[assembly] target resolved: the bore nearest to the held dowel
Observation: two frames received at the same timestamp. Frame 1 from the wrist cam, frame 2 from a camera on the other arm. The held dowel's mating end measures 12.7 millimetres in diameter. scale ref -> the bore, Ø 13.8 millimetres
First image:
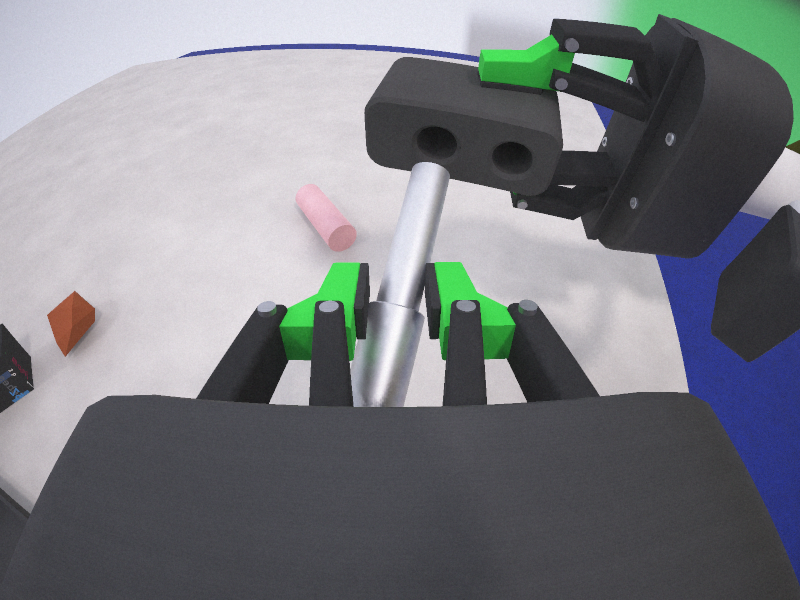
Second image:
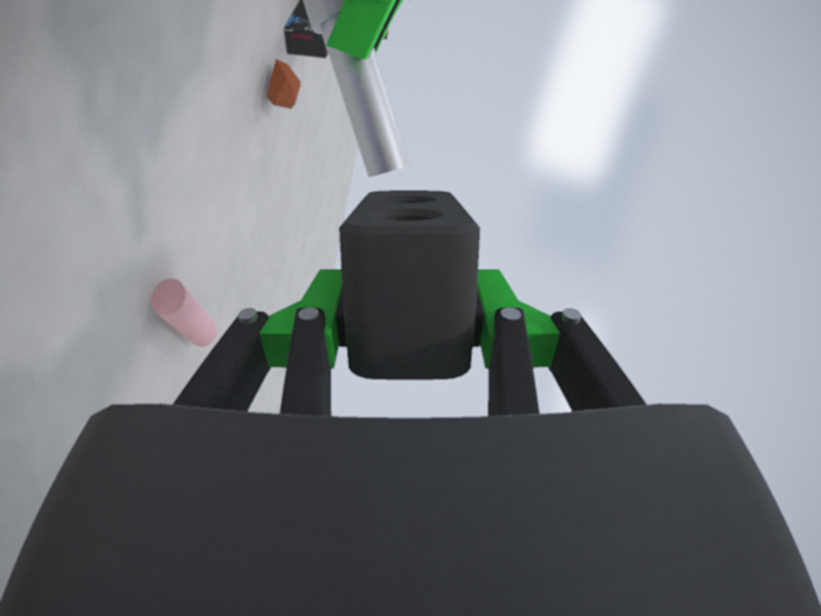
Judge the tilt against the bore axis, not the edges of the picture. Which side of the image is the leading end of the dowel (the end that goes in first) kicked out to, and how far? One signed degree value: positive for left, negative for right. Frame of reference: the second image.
-17°

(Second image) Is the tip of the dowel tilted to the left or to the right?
The tip is tilted to the right.

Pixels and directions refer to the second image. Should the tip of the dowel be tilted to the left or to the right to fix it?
The tip should be tilted to the left.

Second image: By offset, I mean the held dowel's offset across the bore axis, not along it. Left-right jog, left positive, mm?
-5.4 mm

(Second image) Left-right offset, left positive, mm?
5.4 mm
